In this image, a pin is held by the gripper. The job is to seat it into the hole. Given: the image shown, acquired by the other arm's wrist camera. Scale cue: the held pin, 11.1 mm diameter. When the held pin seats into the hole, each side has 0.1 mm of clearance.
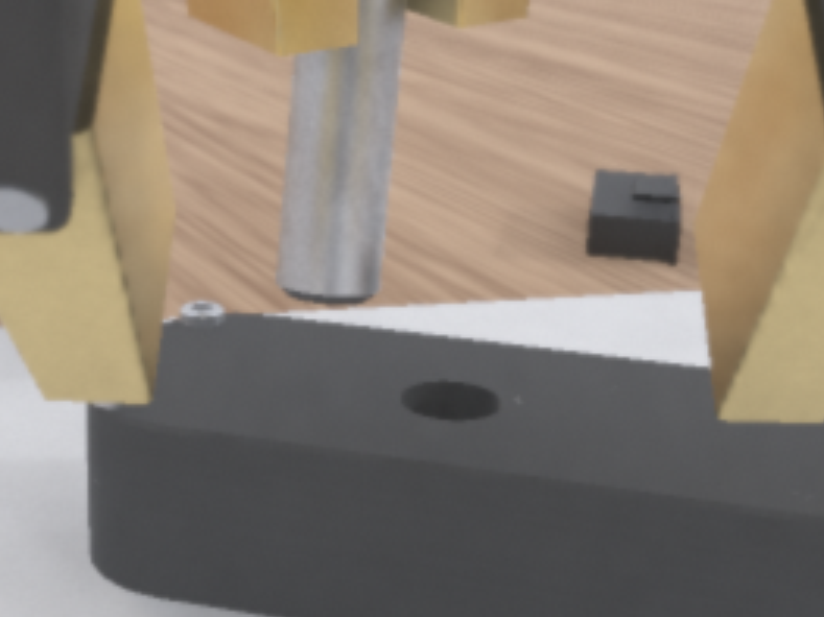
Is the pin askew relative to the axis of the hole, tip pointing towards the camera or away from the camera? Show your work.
If it were straight, the pin would be seen about 72° from end-on
It's seen about 78° from end-on
Its upper end leans 78 - 72 = 6° away from the camera, so its tip points towards the camera
Answer: Towards
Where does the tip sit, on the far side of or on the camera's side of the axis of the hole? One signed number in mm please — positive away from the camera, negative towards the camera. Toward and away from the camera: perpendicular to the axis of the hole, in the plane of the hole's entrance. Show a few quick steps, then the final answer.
Tip at (326, 296), hole at (450, 400)
Gap along the axis ≈ 12.4 mm
Pushed straight in, it lands at (323, 404)
Its miss has a component of 9.9 px towards the camera
Scale that way ≈ 3.49 px/mm
Offset = 9.9 / 3.49 = 2.8 mm
Answer: -2.8
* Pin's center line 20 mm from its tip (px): (343, 107)
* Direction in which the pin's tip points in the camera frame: [-0.09, 0.97, 0.20]
